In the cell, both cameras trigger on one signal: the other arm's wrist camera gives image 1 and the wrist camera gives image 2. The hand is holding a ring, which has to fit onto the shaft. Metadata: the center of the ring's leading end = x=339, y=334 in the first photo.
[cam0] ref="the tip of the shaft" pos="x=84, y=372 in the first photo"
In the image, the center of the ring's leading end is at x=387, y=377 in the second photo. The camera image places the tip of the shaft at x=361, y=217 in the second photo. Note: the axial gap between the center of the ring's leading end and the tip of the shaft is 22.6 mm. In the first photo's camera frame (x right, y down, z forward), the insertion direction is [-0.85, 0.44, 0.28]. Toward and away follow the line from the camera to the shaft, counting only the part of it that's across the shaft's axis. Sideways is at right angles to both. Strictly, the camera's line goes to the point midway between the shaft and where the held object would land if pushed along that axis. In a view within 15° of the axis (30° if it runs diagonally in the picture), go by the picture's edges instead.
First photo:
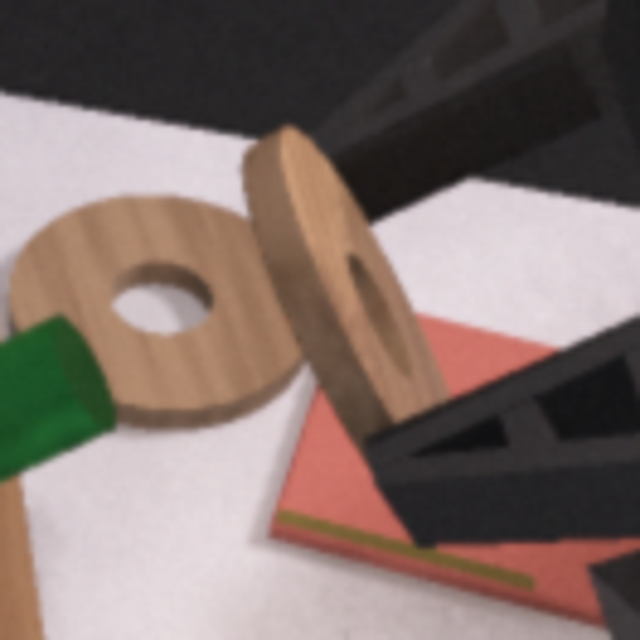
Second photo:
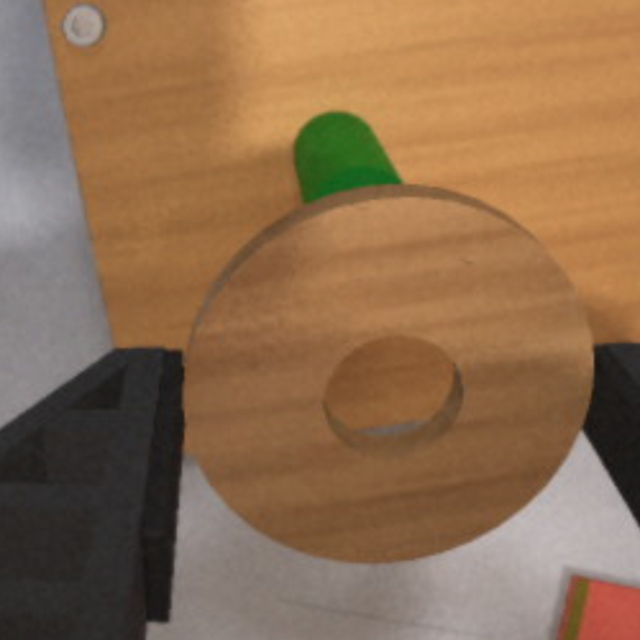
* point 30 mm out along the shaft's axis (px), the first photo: x=368, y=239
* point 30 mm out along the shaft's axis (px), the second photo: x=404, y=328
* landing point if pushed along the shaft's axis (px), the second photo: x=359, y=287
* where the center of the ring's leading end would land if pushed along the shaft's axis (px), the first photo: x=129, y=430
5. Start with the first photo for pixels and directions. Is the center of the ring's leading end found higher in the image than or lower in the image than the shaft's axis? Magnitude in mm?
lower, 7 mm
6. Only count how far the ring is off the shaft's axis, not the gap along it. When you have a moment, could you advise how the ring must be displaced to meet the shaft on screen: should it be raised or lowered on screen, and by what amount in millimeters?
Raised, 7 mm
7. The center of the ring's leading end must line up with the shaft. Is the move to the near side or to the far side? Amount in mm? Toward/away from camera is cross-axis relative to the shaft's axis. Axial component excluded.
near side, 5 mm
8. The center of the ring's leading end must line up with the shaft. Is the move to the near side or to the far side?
near side
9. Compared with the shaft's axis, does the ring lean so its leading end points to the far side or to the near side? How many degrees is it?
0°
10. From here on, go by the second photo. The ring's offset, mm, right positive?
-3 mm
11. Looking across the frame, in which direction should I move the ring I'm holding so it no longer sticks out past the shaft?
To the right.
